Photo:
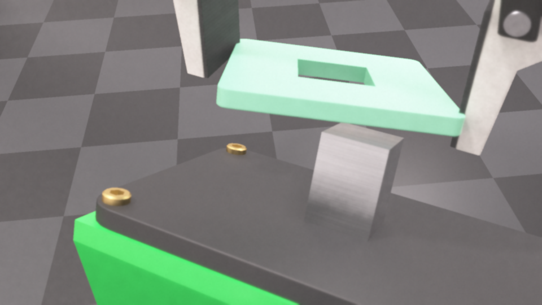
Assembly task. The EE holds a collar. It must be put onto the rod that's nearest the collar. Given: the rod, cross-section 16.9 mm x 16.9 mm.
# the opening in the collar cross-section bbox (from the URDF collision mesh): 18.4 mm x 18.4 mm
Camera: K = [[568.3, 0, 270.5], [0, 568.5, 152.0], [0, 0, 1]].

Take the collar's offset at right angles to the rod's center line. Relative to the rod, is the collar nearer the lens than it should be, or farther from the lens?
Farther

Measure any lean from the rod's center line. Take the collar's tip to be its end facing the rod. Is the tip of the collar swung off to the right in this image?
Yes.

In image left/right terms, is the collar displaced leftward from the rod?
Yes

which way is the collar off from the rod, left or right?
left

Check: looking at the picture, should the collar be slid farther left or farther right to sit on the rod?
Farther right

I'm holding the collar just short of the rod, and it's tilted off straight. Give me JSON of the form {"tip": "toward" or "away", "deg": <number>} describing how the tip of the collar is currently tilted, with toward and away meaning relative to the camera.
{"tip": "away", "deg": 7}
